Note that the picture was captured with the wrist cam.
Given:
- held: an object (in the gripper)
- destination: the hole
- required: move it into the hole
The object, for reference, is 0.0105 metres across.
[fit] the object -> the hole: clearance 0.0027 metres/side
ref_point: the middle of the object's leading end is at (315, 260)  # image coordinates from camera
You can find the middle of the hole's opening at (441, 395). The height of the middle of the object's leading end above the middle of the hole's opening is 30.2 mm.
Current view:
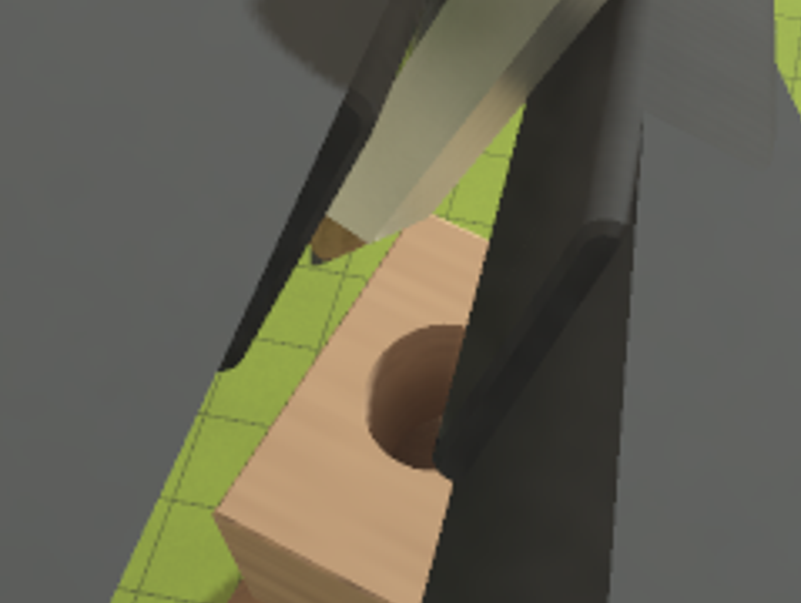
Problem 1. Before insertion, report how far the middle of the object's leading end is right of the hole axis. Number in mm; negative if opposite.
-9.0

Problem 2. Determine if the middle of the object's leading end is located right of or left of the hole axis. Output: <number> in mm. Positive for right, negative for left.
-9.0

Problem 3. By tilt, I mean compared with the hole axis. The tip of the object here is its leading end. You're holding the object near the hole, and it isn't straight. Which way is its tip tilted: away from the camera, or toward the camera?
away

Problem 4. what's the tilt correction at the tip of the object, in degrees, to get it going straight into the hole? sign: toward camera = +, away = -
+13°

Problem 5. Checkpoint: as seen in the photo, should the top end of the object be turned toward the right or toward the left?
left
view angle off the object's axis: 22°
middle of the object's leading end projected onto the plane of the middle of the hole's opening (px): (350, 398)
